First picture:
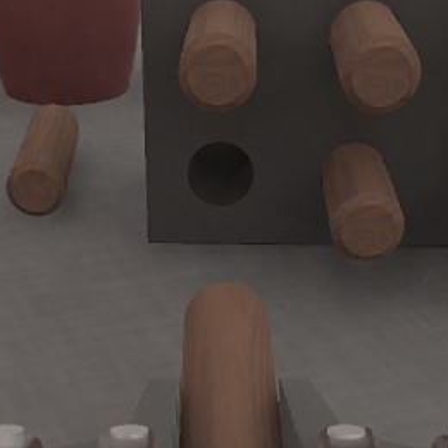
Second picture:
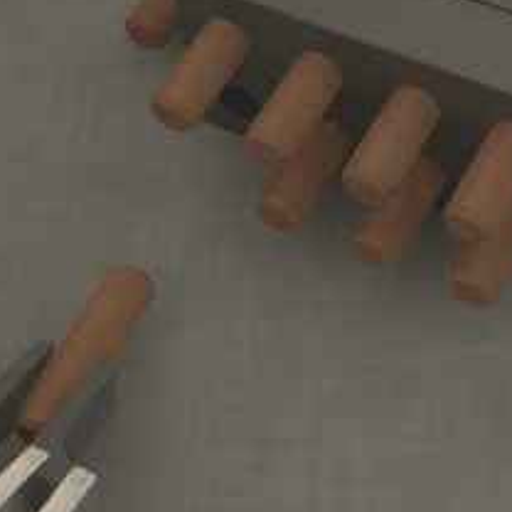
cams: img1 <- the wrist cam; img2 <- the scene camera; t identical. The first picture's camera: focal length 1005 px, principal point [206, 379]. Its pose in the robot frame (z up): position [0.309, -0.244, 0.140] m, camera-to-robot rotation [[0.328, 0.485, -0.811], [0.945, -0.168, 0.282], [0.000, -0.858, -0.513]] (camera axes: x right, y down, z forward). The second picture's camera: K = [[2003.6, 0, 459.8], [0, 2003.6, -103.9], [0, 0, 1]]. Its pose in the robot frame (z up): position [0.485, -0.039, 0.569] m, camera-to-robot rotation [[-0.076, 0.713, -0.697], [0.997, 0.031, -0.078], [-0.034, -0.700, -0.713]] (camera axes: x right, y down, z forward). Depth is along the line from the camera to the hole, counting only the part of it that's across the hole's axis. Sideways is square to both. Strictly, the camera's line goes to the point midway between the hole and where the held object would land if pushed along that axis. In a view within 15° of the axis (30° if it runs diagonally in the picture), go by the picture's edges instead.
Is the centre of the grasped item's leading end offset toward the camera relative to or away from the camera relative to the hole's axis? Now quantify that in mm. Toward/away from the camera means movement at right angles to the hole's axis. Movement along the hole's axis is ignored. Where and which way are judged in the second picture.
2.1 mm away

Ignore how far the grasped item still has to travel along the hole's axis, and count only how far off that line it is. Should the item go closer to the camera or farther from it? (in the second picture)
Closer

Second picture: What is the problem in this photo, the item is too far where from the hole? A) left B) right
B
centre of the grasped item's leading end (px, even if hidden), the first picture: [226, 315]
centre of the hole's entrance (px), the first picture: [220, 174]
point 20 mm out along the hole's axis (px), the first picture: [218, 203]
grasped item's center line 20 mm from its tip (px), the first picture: [227, 369]
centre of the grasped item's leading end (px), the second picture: [135, 277]
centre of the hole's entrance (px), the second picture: [239, 103]
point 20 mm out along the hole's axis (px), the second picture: [208, 147]
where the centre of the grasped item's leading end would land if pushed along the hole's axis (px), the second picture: [248, 113]
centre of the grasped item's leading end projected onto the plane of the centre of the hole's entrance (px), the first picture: [231, 189]
